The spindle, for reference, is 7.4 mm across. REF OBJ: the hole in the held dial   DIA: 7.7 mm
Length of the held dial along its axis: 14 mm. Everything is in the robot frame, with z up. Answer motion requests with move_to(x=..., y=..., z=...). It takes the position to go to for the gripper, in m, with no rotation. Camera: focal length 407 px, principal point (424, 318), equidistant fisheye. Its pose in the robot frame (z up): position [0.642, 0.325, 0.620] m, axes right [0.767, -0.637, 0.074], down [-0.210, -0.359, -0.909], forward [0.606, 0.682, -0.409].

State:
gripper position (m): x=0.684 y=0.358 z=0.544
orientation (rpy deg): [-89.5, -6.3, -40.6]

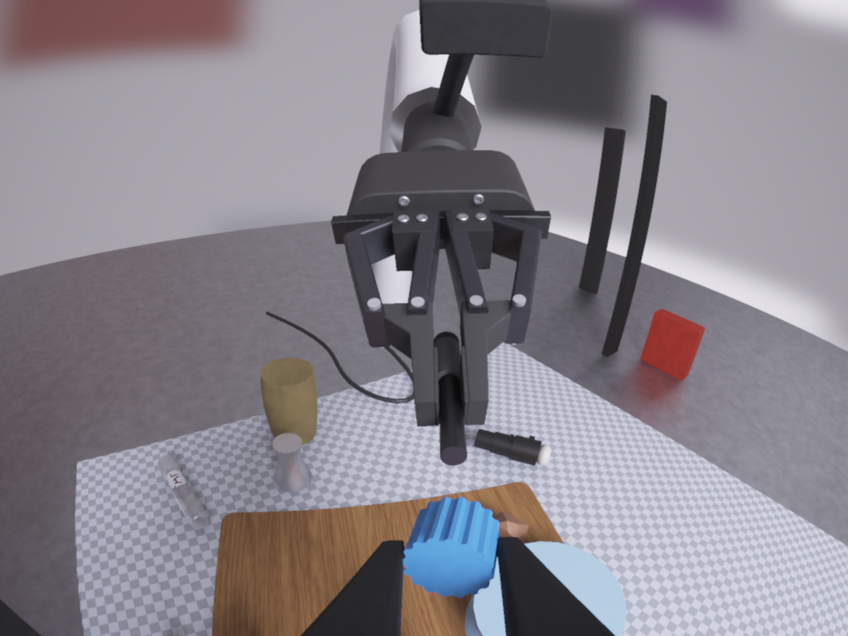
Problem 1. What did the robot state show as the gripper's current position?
x=0.684 y=0.358 z=0.544
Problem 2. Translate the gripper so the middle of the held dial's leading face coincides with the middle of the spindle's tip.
move_to(x=0.698, y=0.375, z=0.546)
